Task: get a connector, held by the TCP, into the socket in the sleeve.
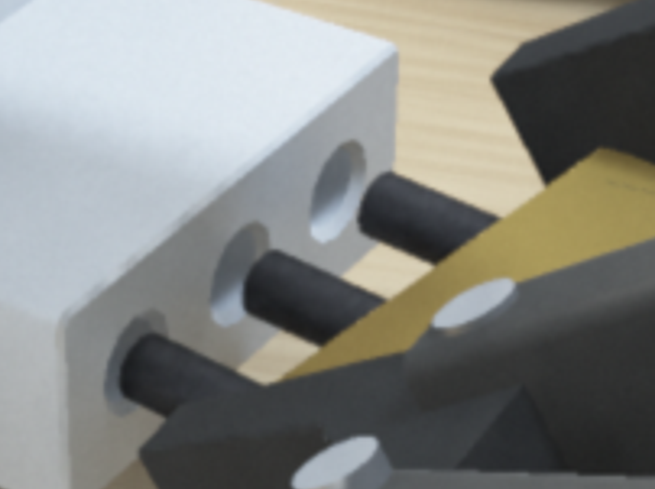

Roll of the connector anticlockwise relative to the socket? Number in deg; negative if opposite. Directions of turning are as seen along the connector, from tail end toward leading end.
1
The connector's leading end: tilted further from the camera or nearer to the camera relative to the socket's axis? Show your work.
If it were straight, the connector would be seen about 64° from end-on
It's seen about 58° from end-on
Its tail end leans 64 - 58 = 6° nearer to the camera, so its leading end points further from the camera
=> Further
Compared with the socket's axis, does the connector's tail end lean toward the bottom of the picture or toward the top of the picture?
Down
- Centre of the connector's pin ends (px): [264, 282]
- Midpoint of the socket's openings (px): [240, 274]
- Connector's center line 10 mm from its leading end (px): [385, 338]
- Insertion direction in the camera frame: [-0.79, -0.35, 0.50]
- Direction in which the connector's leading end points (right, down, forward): [-0.72, -0.40, 0.57]
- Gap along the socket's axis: 1.9 mm
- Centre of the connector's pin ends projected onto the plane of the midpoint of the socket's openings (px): [240, 274]
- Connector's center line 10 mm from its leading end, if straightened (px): [396, 330]
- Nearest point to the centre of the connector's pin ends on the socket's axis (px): [264, 282]
